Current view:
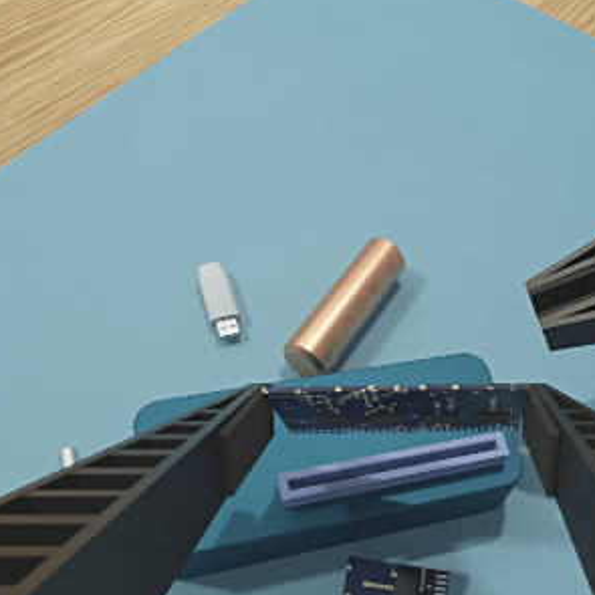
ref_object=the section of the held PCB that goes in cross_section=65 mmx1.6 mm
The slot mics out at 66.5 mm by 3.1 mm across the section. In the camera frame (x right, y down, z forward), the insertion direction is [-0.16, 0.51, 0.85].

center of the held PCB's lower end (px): (404, 429)
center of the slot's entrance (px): (397, 463)
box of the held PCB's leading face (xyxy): [295, 425, 514, 434]
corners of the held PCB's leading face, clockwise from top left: (296, 428), (513, 425), (514, 430), (295, 434)
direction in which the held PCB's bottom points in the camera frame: [0.04, 0.38, 0.92]
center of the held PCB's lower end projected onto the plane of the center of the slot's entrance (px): (396, 455)

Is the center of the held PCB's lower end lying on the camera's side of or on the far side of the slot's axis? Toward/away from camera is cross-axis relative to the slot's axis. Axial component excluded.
far side

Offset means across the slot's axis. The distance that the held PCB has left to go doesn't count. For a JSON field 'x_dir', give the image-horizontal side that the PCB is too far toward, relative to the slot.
left

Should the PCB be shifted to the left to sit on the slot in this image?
No

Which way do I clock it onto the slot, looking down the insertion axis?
Counterclockwise

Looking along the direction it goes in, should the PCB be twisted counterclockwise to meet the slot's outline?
Yes.

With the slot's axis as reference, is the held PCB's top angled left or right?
left

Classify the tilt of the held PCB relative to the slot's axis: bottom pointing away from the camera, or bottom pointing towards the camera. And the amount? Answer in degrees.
11° away

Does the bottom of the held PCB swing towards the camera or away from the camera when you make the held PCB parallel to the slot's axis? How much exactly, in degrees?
11° towards
